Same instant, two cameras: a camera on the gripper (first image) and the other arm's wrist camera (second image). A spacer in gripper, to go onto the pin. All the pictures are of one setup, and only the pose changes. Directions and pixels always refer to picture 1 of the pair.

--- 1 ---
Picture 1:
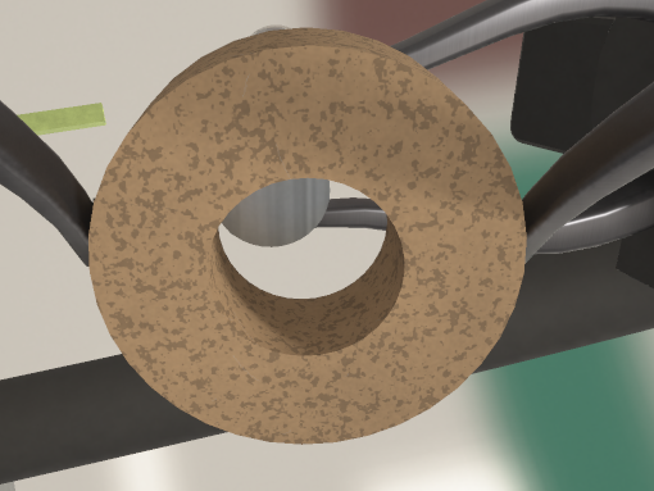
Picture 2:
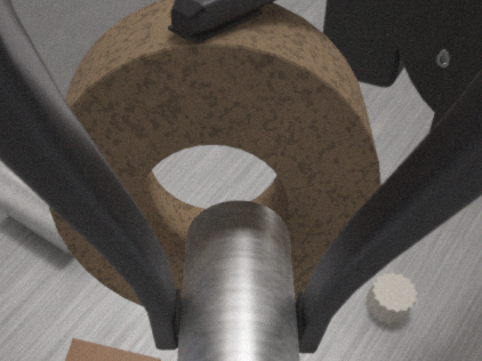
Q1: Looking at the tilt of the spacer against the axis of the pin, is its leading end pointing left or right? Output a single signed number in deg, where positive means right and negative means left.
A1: 0
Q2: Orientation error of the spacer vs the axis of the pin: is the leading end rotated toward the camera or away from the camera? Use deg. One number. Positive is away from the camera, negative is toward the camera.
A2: 0
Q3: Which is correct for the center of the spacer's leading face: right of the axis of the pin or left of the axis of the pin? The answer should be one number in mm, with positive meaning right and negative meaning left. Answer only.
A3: +5.4
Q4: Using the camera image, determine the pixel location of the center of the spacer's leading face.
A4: (302, 224)
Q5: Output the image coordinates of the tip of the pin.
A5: (270, 192)
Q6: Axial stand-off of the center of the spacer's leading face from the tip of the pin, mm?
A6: 2.7 mm

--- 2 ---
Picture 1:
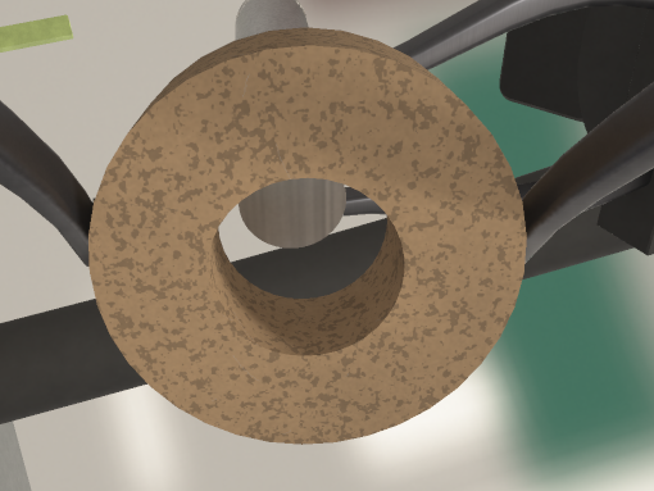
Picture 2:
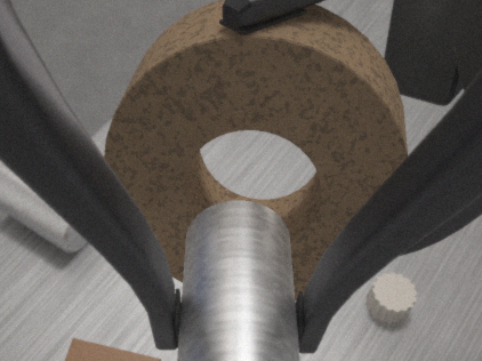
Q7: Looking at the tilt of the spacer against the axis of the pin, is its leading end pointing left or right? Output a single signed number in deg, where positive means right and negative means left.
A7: +2
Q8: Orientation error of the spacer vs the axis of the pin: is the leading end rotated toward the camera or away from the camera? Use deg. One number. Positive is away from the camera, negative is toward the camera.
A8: +8
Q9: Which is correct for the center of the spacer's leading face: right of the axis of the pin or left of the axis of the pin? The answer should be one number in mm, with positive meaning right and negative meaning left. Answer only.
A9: +1.2
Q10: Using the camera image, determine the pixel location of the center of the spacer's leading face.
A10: (302, 224)
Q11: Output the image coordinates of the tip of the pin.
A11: (292, 201)
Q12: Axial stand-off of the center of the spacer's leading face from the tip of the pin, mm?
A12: 14.1 mm

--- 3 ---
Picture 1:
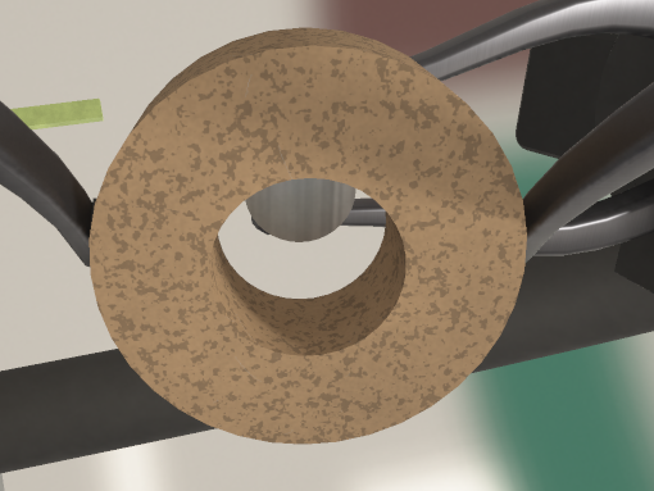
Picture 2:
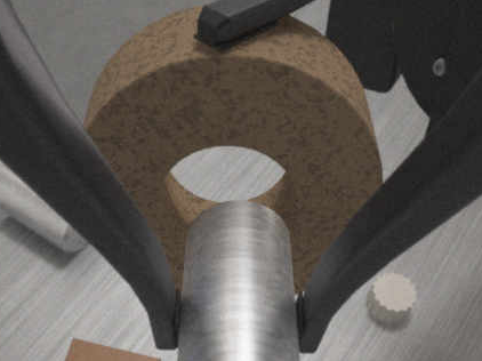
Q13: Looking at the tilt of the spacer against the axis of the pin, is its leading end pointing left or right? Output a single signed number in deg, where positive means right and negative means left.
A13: -1
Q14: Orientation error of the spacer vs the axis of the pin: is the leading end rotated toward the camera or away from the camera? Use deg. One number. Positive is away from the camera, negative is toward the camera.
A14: 0
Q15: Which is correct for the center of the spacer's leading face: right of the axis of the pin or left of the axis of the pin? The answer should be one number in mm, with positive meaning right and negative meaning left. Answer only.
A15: -0.1
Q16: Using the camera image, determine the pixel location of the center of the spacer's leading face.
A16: (301, 224)
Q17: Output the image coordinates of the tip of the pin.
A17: (299, 190)
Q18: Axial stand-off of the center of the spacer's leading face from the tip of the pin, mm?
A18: 11.1 mm

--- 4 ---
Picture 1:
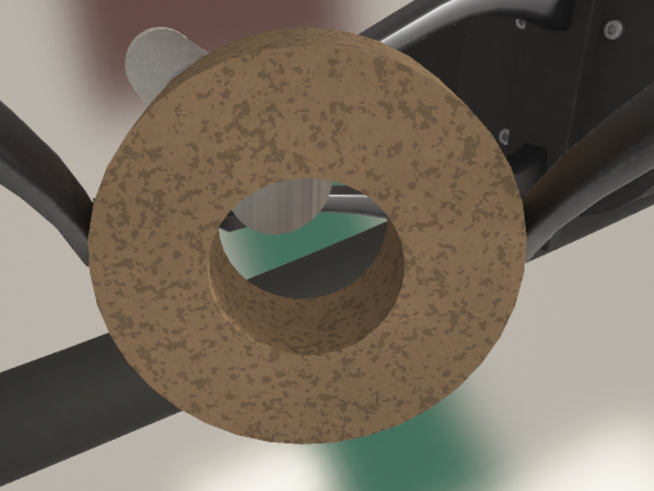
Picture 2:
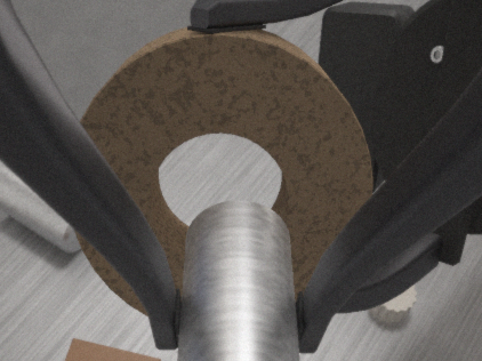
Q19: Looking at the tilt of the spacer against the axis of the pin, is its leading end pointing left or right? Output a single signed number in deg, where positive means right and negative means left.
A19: +18
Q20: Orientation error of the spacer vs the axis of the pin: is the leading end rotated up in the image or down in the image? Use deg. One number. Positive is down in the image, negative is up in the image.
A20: 0
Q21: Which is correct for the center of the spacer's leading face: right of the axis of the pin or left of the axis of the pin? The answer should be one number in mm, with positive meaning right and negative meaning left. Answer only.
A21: +0.1
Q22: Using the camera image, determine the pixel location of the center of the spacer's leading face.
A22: (302, 224)
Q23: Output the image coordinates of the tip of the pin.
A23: (280, 182)
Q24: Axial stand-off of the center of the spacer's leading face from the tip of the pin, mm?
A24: 11.6 mm

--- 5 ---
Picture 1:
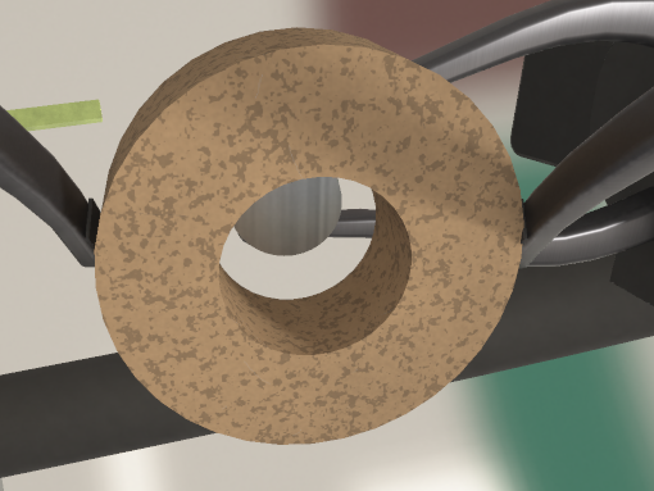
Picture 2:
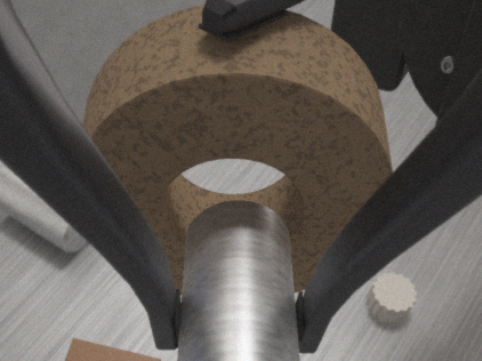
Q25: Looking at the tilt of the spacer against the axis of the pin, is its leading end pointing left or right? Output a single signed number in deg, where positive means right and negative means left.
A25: -9
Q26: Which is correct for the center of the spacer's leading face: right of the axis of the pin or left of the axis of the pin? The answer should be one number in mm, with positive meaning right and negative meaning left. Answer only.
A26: +1.5
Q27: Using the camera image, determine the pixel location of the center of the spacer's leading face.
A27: (293, 224)
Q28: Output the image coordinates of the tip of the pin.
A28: (284, 203)
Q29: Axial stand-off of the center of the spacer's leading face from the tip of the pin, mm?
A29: 7.1 mm

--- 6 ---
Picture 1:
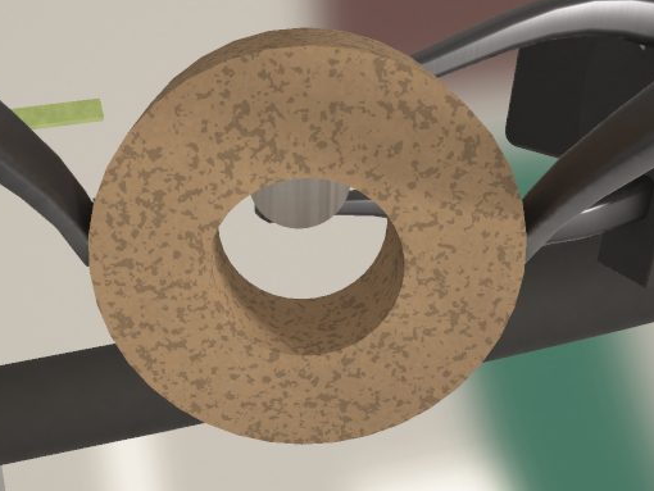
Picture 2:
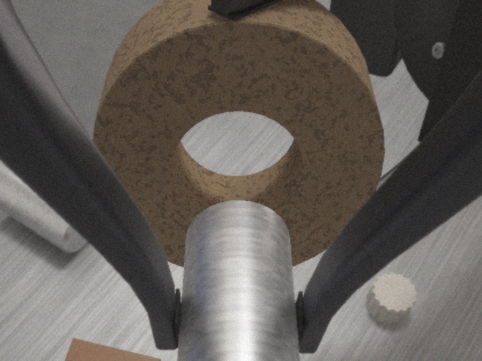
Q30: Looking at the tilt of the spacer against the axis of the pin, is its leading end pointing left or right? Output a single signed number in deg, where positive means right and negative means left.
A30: 0
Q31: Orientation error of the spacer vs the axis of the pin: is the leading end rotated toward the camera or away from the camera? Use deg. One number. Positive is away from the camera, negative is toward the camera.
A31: 0
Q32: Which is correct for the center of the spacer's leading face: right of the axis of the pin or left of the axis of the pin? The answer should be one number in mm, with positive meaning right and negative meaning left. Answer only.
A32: 0.0
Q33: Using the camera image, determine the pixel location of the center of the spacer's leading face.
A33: (302, 224)
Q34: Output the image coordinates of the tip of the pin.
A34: (299, 181)
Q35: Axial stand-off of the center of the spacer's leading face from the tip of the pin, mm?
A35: 23.0 mm
